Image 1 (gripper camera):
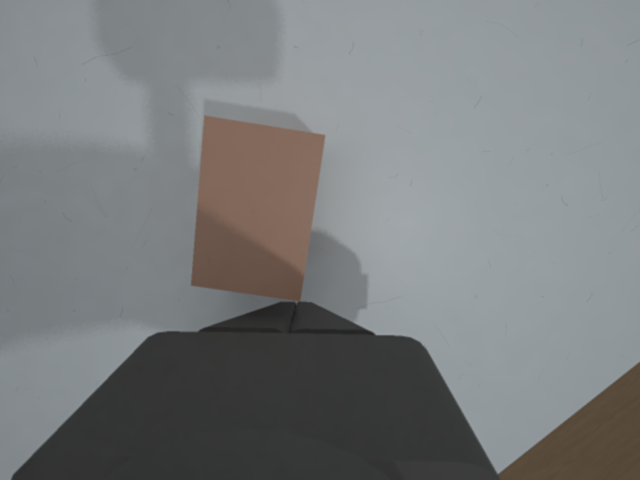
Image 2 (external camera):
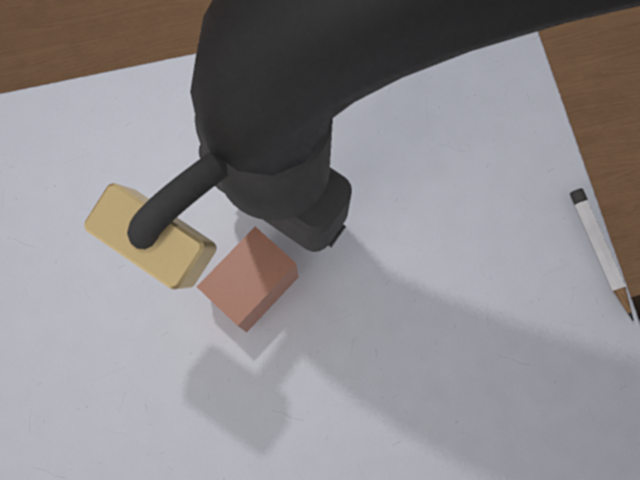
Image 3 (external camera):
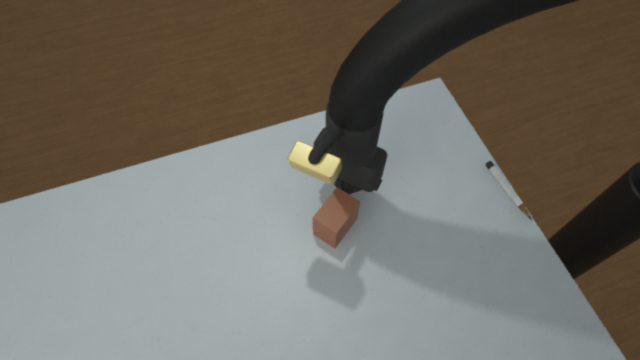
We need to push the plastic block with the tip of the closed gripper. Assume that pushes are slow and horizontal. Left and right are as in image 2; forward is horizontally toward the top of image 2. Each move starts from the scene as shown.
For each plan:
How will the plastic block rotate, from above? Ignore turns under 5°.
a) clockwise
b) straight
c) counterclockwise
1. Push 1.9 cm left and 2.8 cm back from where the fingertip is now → c
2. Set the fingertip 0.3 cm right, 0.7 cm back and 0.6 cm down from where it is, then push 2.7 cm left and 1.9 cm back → c
